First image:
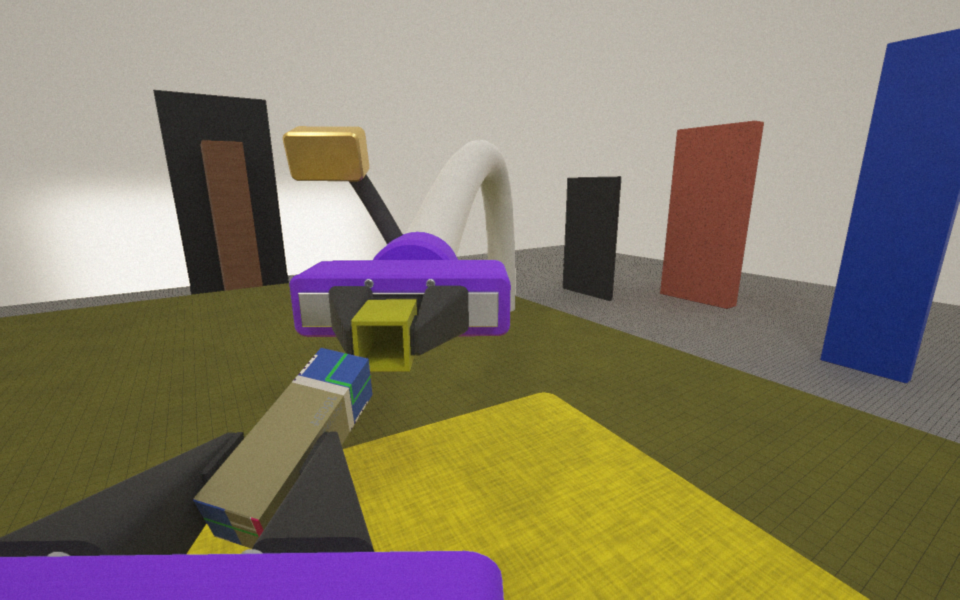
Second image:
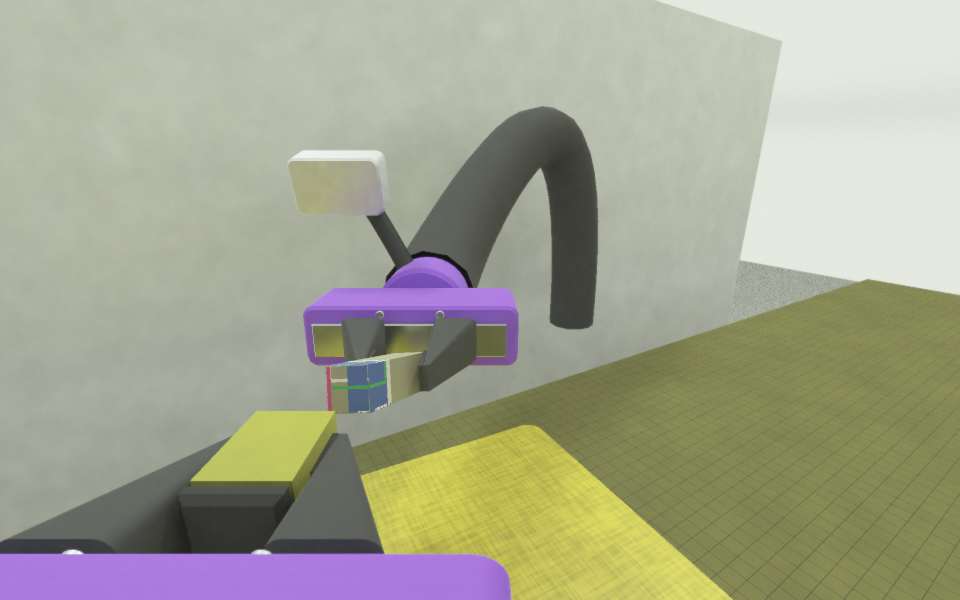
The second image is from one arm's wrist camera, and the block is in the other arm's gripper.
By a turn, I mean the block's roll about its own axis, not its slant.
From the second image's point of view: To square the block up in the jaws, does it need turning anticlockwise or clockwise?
Clockwise
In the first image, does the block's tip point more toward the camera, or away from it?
Away
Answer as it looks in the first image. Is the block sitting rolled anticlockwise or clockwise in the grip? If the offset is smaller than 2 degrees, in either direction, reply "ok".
Clockwise
